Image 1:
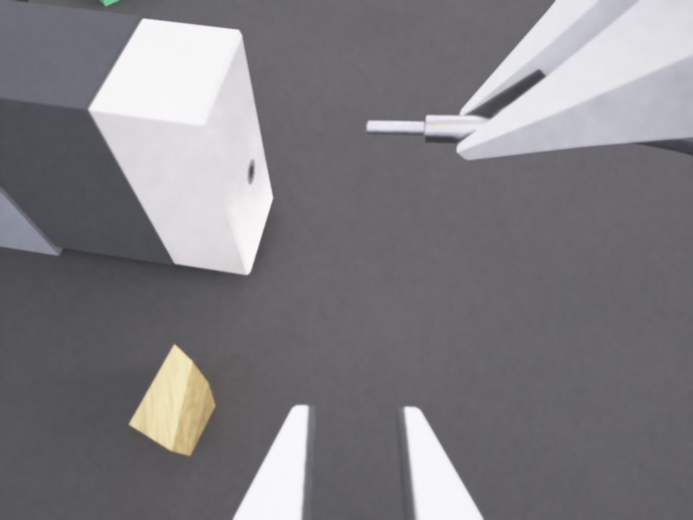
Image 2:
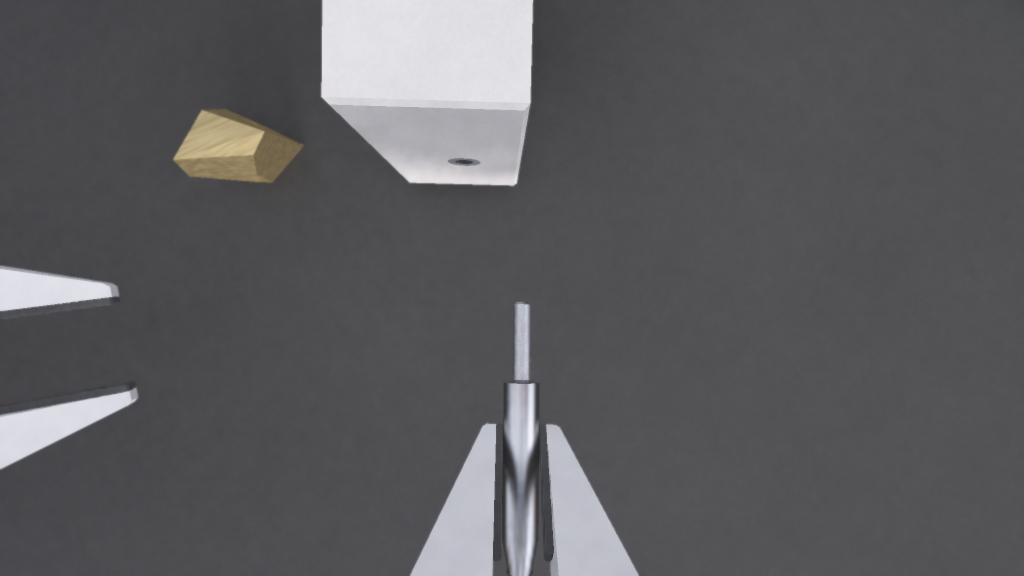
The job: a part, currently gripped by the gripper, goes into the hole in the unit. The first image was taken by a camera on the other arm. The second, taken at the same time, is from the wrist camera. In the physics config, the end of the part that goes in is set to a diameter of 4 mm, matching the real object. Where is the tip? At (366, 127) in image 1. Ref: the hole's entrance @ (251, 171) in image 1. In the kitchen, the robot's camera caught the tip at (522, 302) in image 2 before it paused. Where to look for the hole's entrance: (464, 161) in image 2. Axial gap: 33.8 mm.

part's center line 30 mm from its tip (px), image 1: (467, 129)
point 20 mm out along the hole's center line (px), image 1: (314, 180)
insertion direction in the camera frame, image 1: [-0.99, -0.15, 0.08]
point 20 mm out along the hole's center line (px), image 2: (462, 242)
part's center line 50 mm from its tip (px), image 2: (520, 531)
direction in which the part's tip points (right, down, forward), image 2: [0.01, -0.99, 0.10]
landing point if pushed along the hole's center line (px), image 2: (526, 152)
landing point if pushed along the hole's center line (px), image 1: (258, 113)
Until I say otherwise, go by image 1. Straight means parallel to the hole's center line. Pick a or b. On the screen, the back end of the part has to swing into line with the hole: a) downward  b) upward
a
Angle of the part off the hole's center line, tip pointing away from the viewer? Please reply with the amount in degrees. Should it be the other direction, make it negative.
6
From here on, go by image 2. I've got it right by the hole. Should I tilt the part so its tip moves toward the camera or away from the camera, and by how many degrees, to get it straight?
Tip toward the camera, 8°
